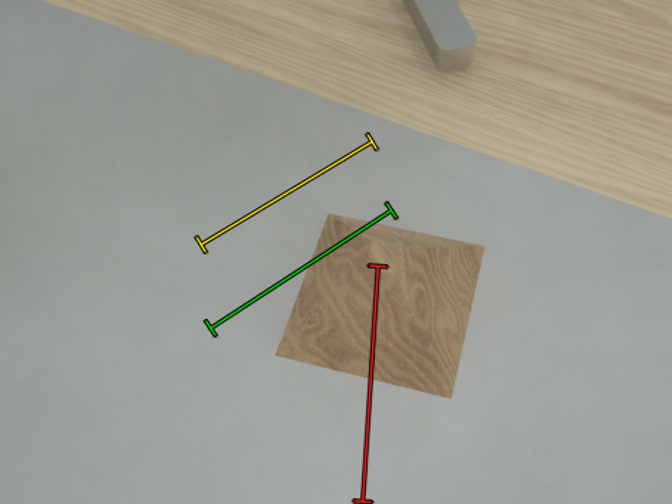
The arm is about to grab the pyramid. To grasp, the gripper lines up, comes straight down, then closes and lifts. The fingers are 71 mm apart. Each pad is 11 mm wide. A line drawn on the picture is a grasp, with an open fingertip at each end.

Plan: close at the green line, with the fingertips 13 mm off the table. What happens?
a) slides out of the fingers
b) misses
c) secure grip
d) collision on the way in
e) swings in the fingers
a
